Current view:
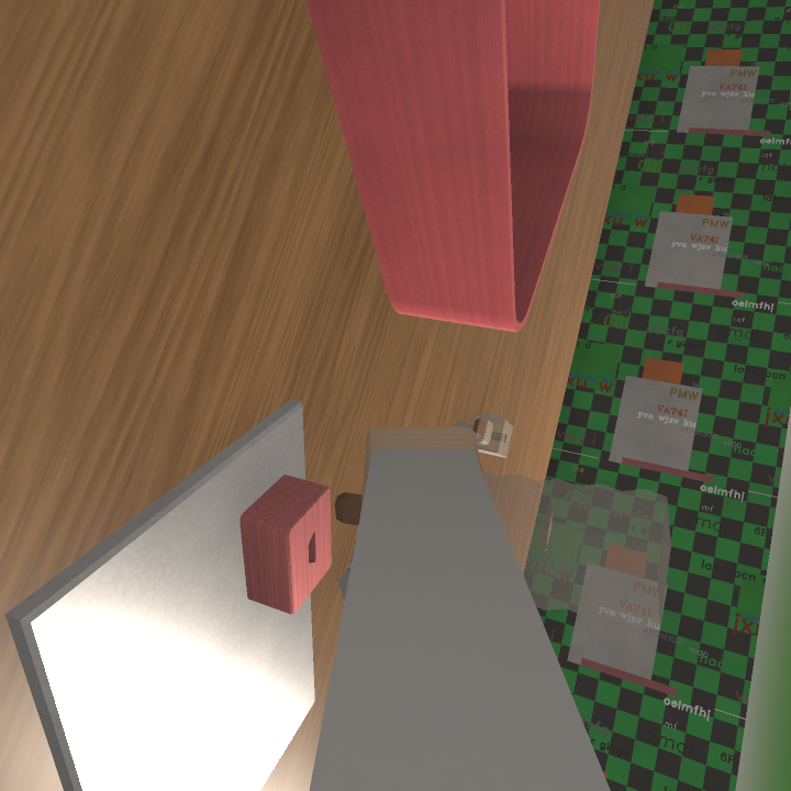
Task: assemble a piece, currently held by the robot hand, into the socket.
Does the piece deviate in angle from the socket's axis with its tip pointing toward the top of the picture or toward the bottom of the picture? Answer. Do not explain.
Down
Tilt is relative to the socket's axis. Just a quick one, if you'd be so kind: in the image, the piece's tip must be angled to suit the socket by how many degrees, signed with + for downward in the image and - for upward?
-6°
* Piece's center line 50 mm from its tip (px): (614, 552)
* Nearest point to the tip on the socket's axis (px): (338, 558)
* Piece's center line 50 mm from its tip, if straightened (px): (609, 586)
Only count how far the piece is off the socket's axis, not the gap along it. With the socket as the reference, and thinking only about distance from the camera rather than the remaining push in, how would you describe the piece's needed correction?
Further from the camera
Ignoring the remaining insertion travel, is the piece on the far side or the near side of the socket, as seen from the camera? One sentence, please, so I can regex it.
It is on the near side.
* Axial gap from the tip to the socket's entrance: 6 mm
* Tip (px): (337, 509)
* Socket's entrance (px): (312, 550)
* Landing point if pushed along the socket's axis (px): (309, 501)
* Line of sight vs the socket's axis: 67 deg
